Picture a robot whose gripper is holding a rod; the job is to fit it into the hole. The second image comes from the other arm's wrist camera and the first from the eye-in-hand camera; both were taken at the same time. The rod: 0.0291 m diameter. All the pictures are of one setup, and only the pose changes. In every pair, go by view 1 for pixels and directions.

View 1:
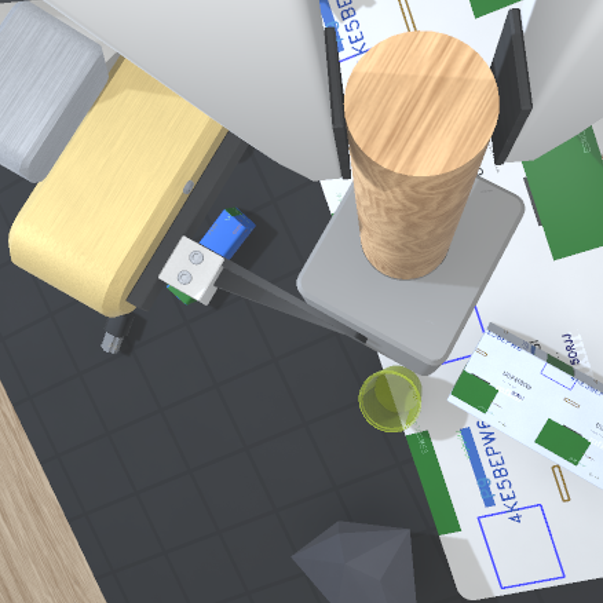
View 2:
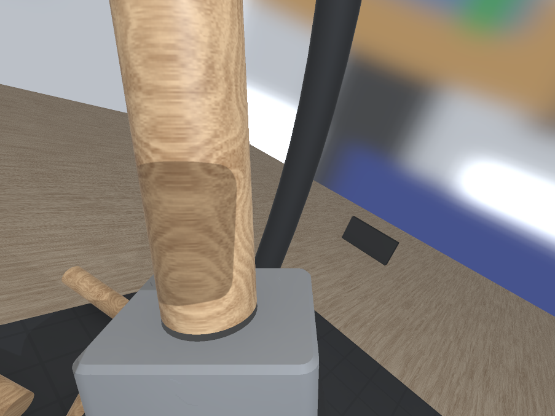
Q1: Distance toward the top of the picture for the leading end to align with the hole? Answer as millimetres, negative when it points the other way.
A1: 0.0

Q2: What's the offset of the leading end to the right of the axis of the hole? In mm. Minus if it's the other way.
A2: 0.0
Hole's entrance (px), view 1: (405,236)
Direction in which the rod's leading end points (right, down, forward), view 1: [0.05, 0.20, 0.98]

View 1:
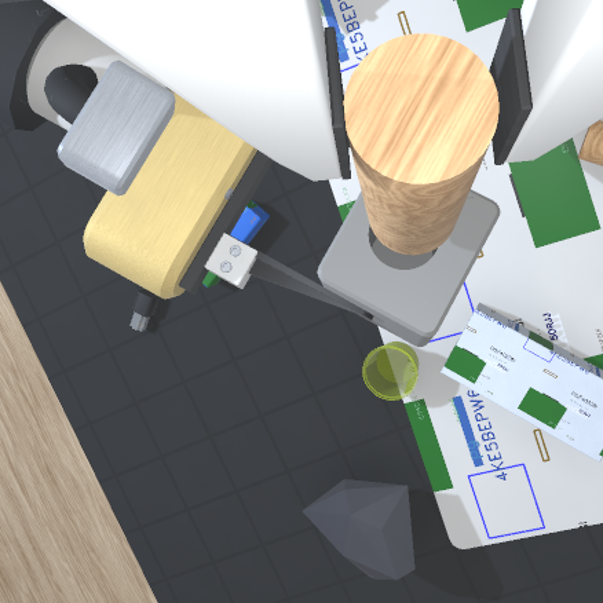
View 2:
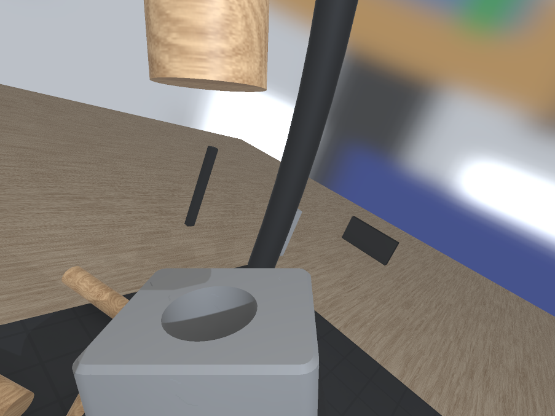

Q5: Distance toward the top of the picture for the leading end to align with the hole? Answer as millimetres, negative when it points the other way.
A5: 5.9

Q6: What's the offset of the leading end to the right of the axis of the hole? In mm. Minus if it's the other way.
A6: 0.9
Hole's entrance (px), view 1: (404,234)
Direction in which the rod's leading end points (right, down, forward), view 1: [0.07, 0.12, 0.99]

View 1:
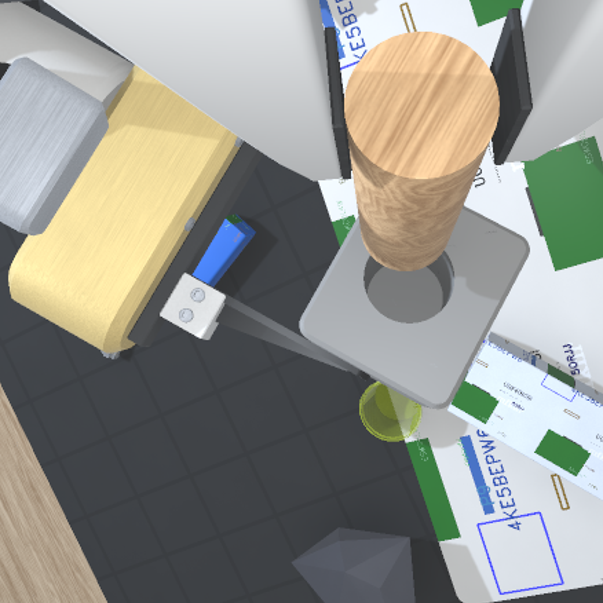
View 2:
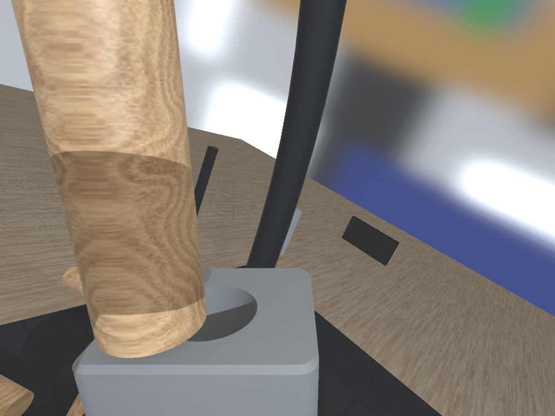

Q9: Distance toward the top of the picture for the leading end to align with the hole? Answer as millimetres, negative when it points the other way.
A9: -16.3

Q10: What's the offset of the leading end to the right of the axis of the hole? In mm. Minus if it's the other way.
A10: -1.0
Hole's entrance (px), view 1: (409,278)
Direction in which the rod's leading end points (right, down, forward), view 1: [0.05, 0.17, 0.98]

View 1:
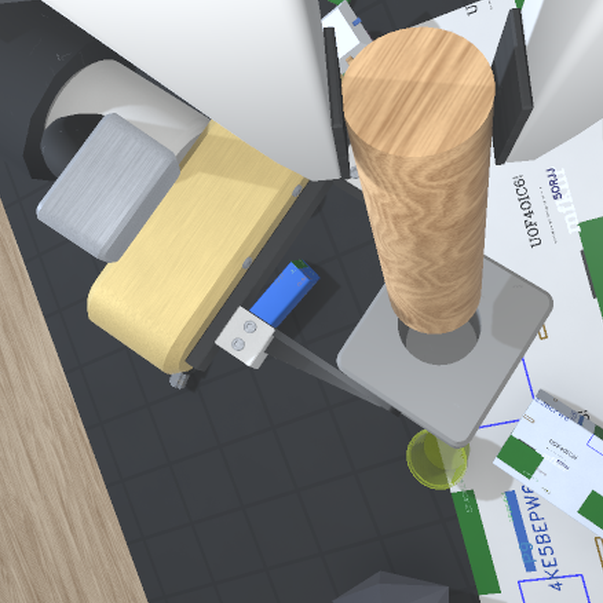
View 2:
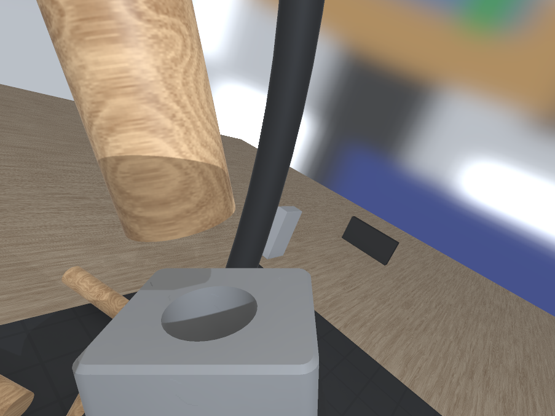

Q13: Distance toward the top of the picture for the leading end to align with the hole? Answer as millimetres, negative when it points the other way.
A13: -5.4

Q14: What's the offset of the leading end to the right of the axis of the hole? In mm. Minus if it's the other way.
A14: -0.8
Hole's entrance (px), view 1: (439,323)
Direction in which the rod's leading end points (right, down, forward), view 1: [0.13, 0.38, 0.91]
